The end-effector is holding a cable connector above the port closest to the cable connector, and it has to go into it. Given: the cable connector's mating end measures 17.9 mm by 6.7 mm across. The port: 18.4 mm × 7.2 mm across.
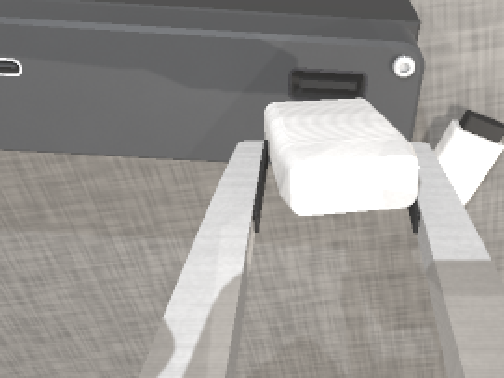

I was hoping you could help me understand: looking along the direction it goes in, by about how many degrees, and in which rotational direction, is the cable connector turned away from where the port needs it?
3° counterclockwise

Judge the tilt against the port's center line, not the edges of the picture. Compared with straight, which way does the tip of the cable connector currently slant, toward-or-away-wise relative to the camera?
Away from the camera

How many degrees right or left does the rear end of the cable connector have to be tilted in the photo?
10° left.

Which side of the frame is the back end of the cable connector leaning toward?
Right

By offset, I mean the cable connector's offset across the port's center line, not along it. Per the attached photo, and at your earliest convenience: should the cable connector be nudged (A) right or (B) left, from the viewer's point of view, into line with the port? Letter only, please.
A

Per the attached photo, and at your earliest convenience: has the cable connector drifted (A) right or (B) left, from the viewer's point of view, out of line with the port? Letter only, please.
B

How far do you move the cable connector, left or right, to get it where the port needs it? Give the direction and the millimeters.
3.8 mm right

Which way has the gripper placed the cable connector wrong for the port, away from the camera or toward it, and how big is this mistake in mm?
Away from the camera, 1.3 mm.

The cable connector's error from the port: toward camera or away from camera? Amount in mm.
Away from camera, 1.3 mm.

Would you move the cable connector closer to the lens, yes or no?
Yes
